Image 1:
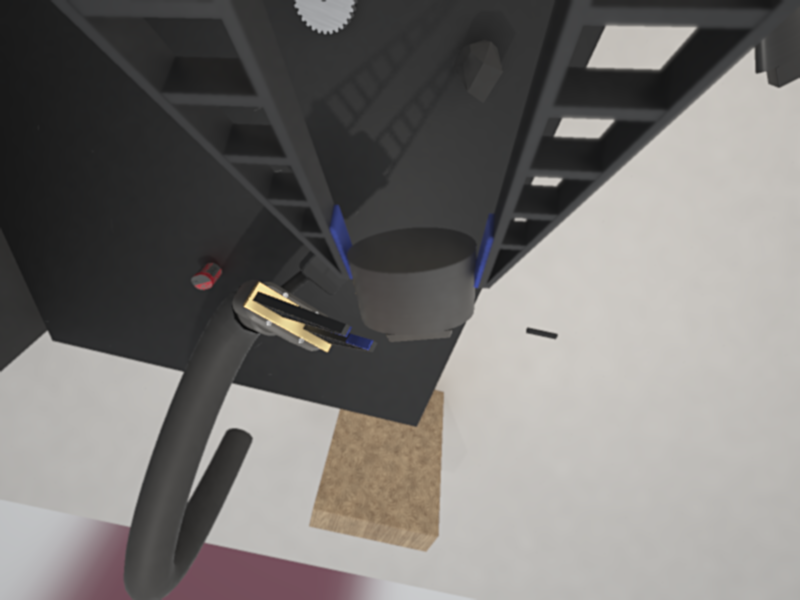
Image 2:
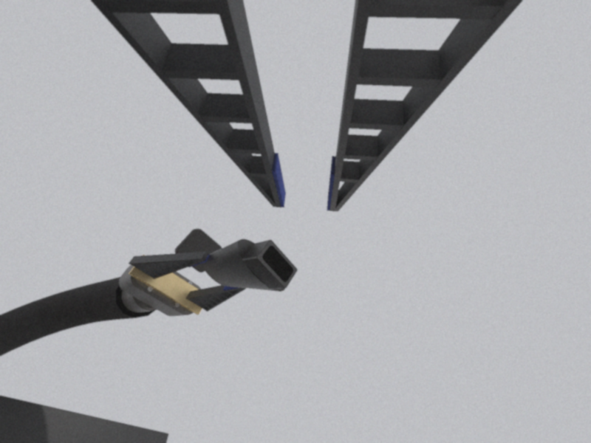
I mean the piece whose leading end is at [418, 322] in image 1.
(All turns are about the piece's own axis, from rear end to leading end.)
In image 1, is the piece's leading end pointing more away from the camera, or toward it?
Away
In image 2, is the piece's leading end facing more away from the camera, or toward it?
Toward
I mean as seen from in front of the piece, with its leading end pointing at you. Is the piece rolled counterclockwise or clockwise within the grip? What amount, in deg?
Clockwise, 9 degrees
